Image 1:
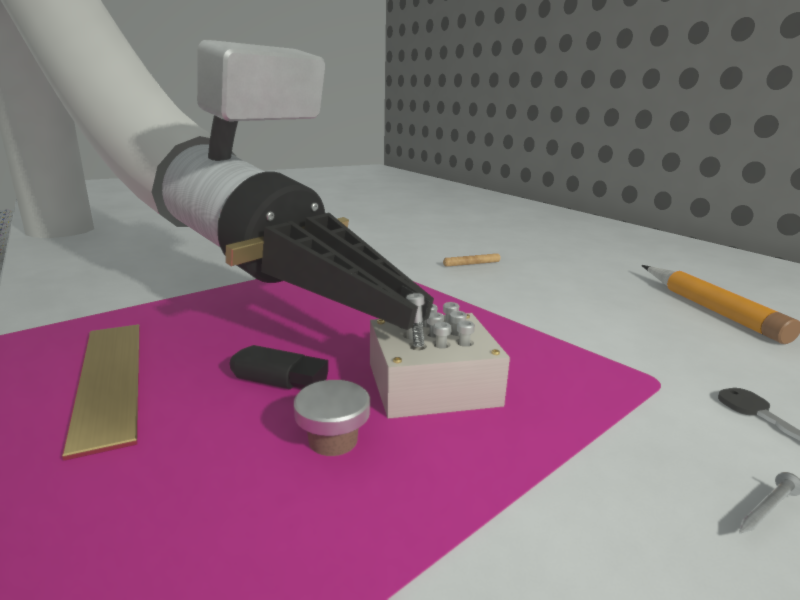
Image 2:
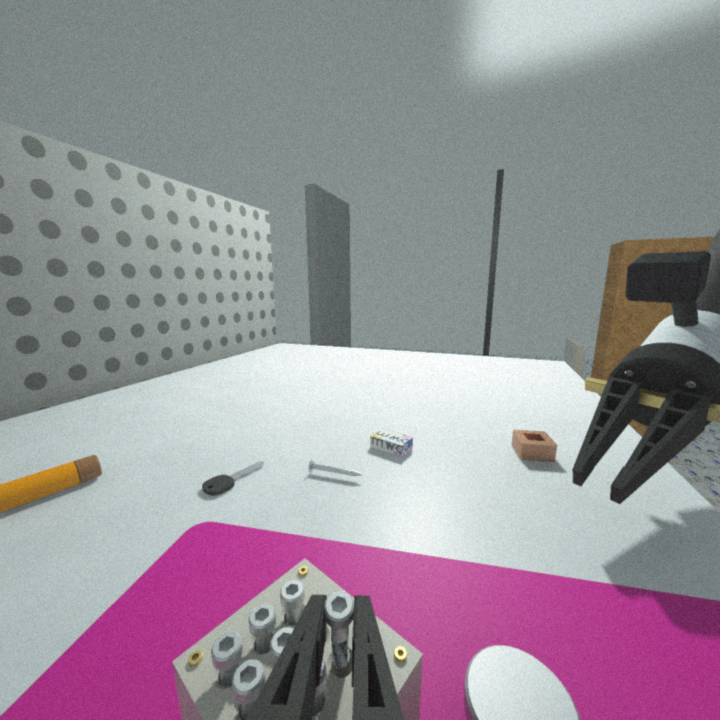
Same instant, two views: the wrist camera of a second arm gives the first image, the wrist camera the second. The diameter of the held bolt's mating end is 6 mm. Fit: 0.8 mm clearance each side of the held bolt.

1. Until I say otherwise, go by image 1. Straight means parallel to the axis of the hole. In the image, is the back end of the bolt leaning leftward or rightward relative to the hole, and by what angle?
Leftward, 7°
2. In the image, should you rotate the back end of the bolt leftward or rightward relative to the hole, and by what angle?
Rightward, 7°
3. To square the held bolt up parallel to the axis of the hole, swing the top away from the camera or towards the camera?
towards
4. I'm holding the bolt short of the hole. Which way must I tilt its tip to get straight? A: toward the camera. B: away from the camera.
B
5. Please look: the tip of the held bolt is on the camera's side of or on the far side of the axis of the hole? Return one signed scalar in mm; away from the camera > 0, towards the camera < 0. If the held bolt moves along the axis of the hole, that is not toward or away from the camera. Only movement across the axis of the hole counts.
0
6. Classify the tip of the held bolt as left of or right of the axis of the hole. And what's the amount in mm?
1 mm right
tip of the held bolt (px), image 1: (419, 345)
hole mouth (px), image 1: (417, 345)
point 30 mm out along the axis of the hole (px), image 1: (419, 293)
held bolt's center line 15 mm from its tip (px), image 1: (416, 318)
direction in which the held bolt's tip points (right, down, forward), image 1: [0.09, 0.95, 0.29]
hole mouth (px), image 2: (342, 662)
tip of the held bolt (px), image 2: (340, 658)
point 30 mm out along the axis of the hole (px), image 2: (340, 589)
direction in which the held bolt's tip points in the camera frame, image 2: [0.00, 0.94, 0.35]
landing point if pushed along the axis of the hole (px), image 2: (340, 659)
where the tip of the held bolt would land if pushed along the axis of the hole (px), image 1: (419, 346)
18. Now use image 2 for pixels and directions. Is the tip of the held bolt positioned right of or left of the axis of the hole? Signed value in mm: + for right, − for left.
0
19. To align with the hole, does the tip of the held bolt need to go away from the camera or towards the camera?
towards
